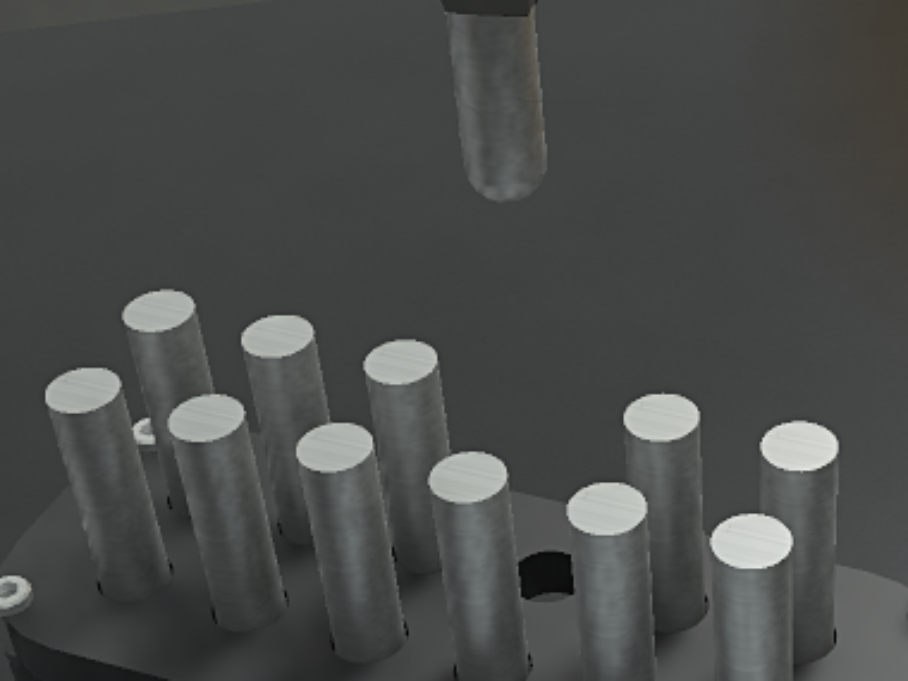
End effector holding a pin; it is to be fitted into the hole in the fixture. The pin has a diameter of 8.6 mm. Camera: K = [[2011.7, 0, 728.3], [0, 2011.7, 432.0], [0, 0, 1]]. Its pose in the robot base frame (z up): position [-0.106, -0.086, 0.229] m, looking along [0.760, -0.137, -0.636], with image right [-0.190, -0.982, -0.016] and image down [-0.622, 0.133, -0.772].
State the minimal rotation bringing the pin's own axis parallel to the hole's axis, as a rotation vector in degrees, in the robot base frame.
[0, 0, 0]

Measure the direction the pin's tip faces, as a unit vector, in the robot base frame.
[0.00, 0.00, -1.00]

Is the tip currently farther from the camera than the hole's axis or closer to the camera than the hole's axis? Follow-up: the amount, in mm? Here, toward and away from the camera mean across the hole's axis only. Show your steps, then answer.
Tip at (508, 195), hole at (547, 576)
Gap along the axis ≈ 58.6 mm
Pushed straight in, it lands at (549, 597)
Its miss has a component of 21.2 px closer to the camera
Scale that way ≈ 5.56 px/mm
Offset = 21.2 / 5.56 = 3.8 mm
Answer: 3.8 mm closer

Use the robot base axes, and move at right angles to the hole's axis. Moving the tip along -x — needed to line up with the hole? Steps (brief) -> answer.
Move right ≈ 0.0 mm, along [-0.05, -1.00, 0.00]
Move farther from the camera ≈ 3.8 mm, along [1.00, -0.05, 0.00]
x: 0.0 × -0.05 + 3.8 × 1.0 = 3.8 mm
Answer: no
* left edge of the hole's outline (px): (510, 580)
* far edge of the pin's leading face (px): (507, 185)
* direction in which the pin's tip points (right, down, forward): [0.02, 0.77, 0.64]
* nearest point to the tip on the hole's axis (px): (507, 175)
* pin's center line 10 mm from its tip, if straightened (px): (500, 111)
